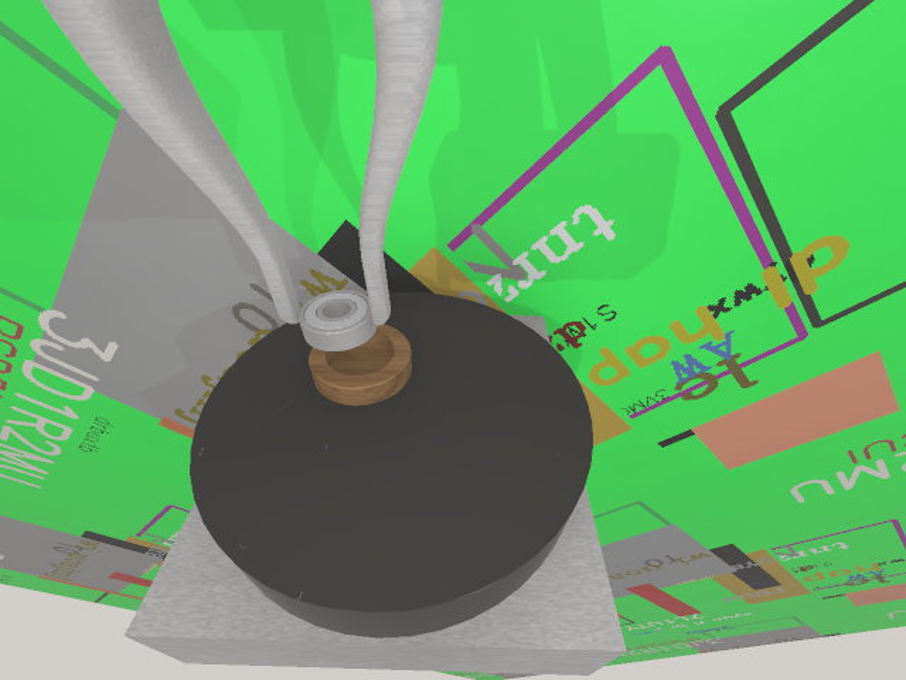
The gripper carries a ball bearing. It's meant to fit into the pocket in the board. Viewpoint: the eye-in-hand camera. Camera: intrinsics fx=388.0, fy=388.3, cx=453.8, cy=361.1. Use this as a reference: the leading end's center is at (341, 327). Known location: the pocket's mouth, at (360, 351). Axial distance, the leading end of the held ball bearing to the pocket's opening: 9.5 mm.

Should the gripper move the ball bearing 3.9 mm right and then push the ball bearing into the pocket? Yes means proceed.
Yes. It's already straight, so go ahead.

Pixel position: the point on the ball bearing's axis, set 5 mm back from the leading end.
(337, 312)

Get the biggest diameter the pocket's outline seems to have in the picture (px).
70 px

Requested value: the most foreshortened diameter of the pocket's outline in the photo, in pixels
44 px

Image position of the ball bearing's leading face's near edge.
(344, 350)

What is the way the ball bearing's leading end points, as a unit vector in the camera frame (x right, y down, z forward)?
[0.00, 0.73, 0.68]

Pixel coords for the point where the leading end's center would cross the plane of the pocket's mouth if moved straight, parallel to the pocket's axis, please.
(346, 354)

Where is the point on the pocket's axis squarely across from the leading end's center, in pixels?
(356, 325)

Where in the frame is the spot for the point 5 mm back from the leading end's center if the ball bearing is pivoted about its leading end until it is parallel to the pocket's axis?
(337, 312)

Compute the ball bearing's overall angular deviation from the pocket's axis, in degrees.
2°
